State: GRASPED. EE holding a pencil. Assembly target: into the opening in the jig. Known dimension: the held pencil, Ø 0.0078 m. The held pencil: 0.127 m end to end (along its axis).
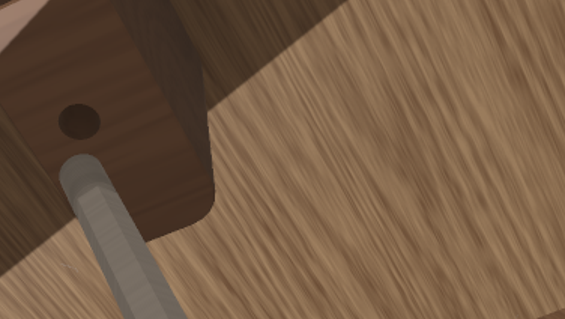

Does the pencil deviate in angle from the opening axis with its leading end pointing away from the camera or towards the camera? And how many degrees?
Away, 9°
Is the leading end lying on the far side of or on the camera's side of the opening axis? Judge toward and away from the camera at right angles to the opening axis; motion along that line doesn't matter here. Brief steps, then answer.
Leading end at [79, 171], opening at [79, 122]
Gap along the axis ≈ 22.1 mm
Pushed straight in, it lands at [85, 105]
Its miss has a component of 16.7 px towards the camera
Scale that way ≈ 4.36 px/mm
Offset = 16.7 / 4.36 = 3.8 mm
So: Camera's side
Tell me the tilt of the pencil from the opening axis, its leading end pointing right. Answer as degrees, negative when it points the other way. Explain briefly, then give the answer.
Leading end at [79, 171]
30 mm back along its center line: [126, 261]
If it were straight, that would be at [70, 286]
The difference has a component of 53.2 px right
At about 6.63 px/mm, that's 53.2 / 6.63 = 8.0 mm
Its rear end leans asin(8.0 / 30) = 15° that way, so its leading end points left
So: -15
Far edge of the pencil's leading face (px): [79, 186]
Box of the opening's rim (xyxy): [58, 103, 100, 139]
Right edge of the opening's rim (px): [100, 123]
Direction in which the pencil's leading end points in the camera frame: [-0.28, -0.46, 0.84]
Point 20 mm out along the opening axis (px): [74, 181]
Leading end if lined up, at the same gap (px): [73, 188]
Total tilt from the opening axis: 18°
